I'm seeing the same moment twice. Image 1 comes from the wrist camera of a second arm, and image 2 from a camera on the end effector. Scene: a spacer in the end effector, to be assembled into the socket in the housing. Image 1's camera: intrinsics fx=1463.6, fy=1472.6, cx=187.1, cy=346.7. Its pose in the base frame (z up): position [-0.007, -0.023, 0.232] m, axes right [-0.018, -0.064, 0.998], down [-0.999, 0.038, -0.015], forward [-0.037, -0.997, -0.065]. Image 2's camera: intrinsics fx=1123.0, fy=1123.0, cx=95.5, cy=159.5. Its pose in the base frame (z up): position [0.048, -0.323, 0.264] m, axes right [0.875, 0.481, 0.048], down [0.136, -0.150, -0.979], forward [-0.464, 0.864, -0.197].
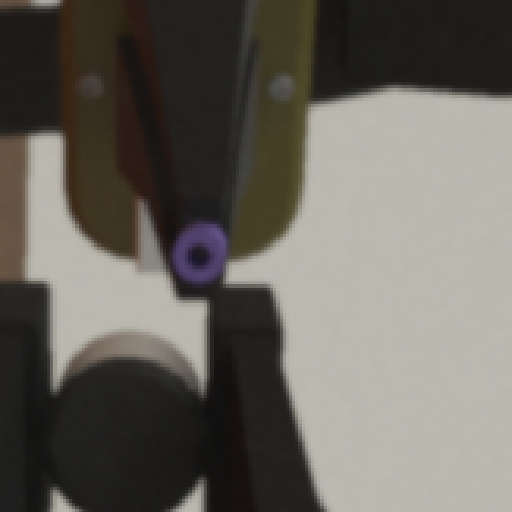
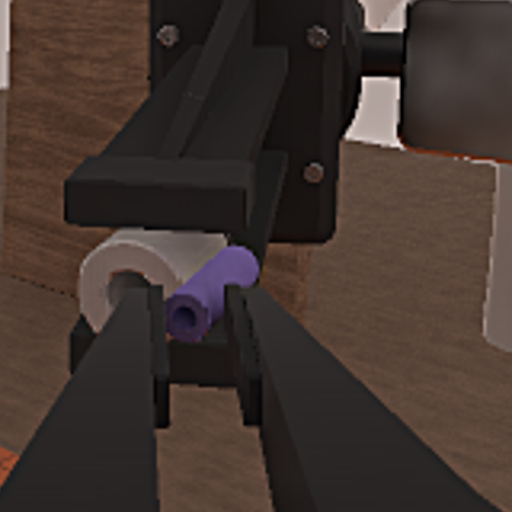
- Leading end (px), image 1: (199, 256)
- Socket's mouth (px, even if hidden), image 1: (129, 403)
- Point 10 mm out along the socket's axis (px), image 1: (131, 388)
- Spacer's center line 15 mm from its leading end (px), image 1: (201, 247)
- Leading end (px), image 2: (236, 267)
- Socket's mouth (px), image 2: (129, 297)
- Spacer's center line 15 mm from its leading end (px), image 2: (200, 303)
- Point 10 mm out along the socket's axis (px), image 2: (101, 324)
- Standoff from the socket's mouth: 3.4 mm
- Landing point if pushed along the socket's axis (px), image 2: (243, 259)
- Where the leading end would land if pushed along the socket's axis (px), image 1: (200, 258)
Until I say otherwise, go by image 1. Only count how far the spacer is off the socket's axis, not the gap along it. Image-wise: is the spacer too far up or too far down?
Too far up
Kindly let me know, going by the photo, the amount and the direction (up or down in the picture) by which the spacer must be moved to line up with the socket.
Down, 16.3 mm
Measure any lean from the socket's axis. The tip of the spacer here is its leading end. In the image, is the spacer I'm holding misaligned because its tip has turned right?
No
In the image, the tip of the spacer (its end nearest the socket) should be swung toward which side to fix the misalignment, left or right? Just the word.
right
